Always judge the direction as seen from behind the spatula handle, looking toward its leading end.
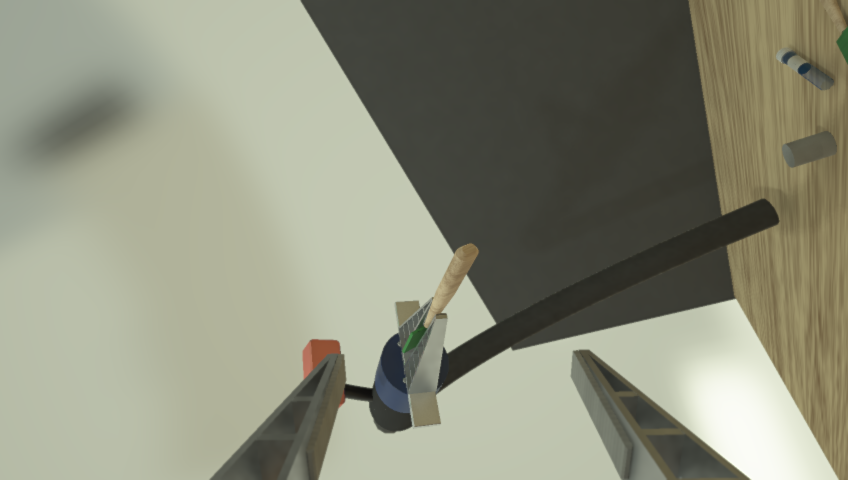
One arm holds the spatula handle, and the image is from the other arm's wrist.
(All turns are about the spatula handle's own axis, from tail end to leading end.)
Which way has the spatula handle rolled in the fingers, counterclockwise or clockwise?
Clockwise

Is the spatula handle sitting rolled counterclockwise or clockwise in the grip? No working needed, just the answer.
Clockwise
